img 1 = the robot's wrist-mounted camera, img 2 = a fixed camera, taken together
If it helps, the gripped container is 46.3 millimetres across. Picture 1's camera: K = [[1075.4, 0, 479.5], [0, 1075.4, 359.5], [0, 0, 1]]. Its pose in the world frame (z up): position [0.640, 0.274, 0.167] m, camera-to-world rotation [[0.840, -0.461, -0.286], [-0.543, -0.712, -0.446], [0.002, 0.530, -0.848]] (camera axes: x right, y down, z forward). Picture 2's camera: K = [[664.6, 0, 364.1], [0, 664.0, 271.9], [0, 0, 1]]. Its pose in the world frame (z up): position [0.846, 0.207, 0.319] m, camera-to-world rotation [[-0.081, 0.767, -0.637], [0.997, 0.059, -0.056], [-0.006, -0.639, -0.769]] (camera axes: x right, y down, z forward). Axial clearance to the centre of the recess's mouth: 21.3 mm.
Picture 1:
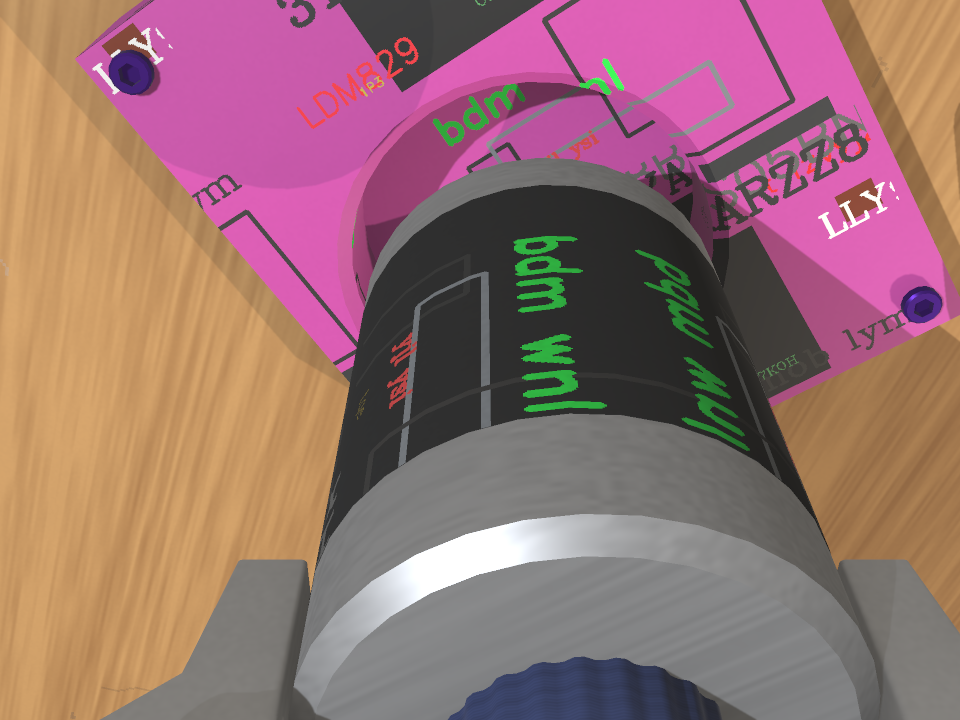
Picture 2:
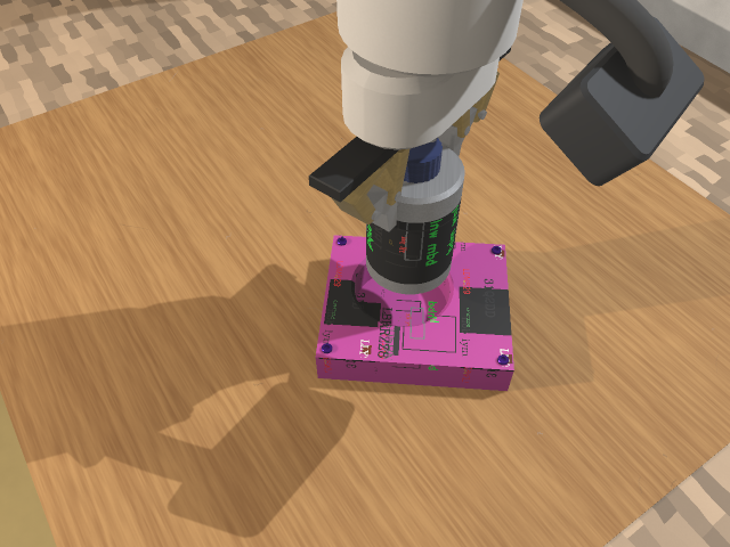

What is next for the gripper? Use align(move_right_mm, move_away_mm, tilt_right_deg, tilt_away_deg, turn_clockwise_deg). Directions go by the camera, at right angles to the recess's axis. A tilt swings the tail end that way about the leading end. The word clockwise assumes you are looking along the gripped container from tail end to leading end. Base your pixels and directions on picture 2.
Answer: align(-2.6, 1.7, 0, 0, 0)
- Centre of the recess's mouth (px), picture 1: (532, 265)
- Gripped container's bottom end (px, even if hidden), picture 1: (541, 317)
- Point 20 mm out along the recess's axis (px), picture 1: (539, 332)
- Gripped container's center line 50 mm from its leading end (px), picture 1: (566, 583)
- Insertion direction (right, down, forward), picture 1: [0.00, -0.53, 0.85]
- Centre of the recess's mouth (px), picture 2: (402, 285)
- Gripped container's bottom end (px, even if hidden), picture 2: (408, 263)
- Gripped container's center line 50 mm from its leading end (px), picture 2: (413, 197)
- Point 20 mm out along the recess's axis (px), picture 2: (403, 262)
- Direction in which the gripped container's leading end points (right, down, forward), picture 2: [0.00, 0.64, 0.77]
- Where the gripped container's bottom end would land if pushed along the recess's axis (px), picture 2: (406, 287)
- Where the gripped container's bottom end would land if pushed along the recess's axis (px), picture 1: (533, 246)
